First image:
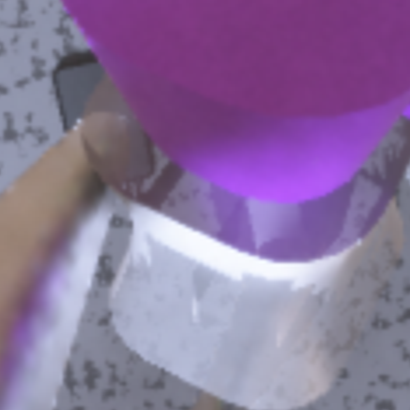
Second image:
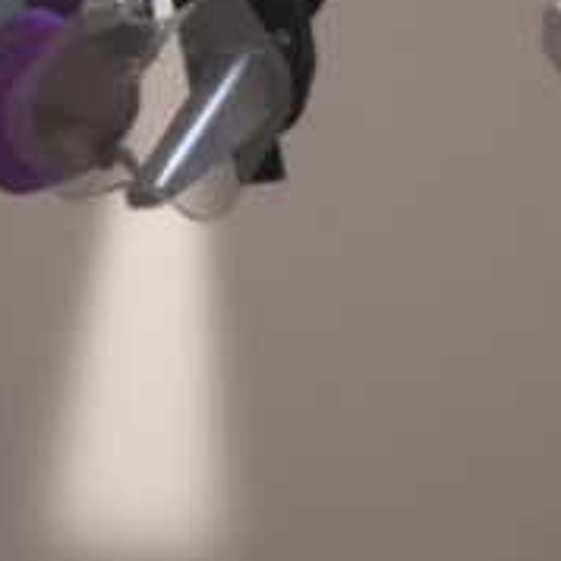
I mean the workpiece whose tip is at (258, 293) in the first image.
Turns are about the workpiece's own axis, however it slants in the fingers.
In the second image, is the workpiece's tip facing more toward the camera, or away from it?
toward
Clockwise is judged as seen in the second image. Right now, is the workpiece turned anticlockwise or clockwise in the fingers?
anticlockwise
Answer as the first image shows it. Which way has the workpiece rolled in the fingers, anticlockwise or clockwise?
clockwise
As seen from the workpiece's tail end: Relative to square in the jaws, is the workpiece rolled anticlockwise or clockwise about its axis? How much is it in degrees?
27.4° clockwise
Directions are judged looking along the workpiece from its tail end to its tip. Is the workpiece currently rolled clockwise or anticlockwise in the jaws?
clockwise
